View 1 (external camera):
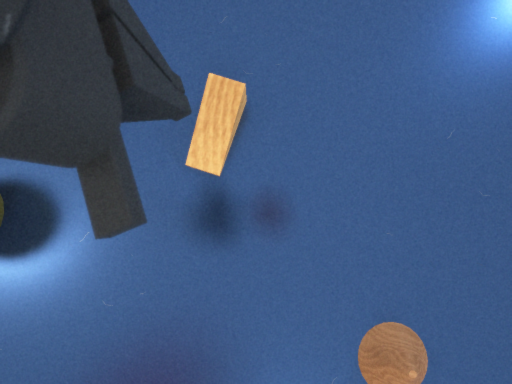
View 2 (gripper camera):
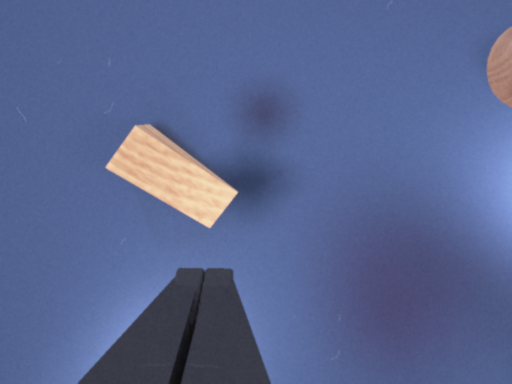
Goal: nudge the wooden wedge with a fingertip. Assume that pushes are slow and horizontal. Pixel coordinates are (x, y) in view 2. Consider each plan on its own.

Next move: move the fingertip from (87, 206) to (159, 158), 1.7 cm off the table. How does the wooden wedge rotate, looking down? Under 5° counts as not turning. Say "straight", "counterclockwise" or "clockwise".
clockwise

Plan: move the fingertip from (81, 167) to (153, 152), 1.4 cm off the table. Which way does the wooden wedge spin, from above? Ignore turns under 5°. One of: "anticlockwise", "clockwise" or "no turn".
clockwise

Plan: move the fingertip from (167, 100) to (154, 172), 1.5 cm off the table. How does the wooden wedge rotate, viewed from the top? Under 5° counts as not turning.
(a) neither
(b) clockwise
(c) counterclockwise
c
